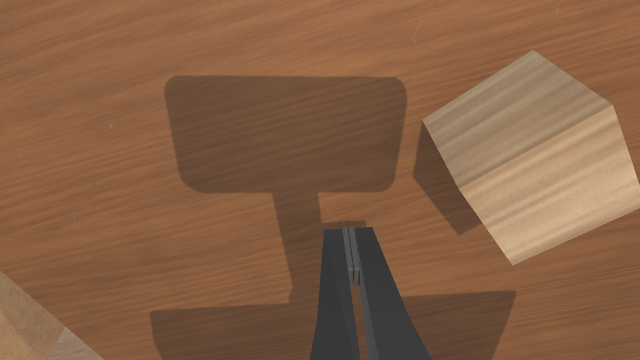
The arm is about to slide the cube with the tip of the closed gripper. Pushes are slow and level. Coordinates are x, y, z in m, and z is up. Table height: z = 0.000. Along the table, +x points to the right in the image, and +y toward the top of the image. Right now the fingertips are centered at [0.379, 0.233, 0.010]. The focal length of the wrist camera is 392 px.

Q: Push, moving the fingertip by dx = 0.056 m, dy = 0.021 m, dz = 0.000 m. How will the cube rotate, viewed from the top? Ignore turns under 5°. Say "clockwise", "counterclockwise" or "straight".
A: counterclockwise

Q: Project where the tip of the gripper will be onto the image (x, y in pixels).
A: [521, 183]

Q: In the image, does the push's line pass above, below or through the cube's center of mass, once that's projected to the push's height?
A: Below it
